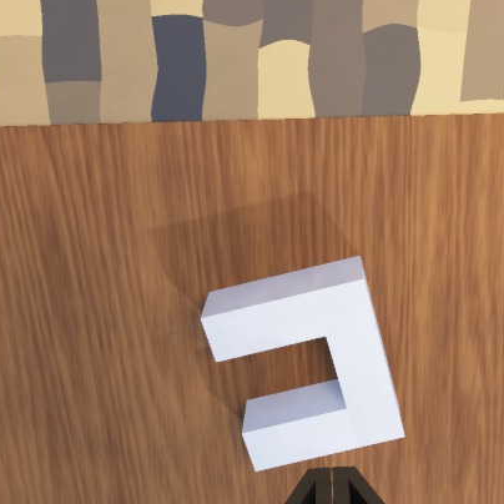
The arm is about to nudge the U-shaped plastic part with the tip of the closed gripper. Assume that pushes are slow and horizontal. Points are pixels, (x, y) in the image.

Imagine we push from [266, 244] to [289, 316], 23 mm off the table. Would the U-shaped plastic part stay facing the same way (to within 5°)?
Yes
